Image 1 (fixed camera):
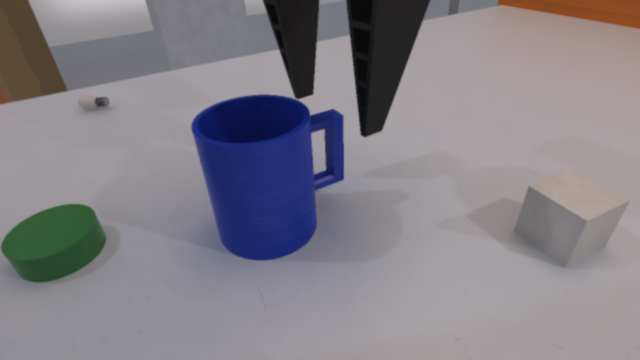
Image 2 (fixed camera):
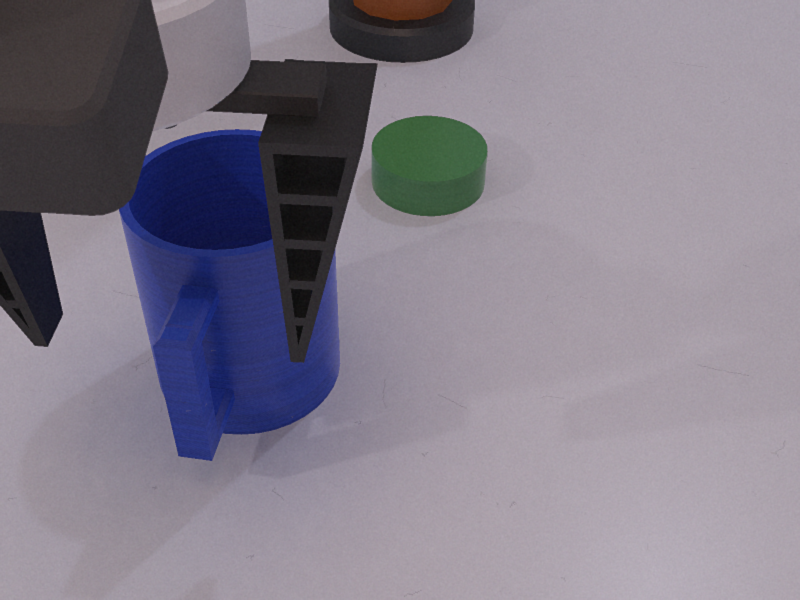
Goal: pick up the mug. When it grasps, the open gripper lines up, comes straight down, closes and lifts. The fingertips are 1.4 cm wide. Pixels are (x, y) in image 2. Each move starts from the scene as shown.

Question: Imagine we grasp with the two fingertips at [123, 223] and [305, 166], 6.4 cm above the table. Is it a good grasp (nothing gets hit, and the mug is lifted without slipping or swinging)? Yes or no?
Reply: No

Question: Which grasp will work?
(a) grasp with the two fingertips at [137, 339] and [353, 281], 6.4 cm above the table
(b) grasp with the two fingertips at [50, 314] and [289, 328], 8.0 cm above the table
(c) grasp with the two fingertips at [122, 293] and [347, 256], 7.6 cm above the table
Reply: (a)

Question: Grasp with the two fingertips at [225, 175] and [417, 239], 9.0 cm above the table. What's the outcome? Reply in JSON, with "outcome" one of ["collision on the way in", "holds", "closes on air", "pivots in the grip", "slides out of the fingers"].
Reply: {"outcome": "closes on air"}

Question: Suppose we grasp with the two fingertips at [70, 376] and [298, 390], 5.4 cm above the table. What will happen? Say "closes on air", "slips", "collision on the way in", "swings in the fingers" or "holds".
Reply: holds

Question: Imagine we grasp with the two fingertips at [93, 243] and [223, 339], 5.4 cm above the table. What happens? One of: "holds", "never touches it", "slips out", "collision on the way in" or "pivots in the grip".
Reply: collision on the way in

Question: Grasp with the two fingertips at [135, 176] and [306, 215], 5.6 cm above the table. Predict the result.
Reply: A finger hits the mug on the way in.

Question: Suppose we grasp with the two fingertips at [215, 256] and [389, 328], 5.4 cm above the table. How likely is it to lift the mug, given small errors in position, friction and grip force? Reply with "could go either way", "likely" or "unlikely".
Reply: likely
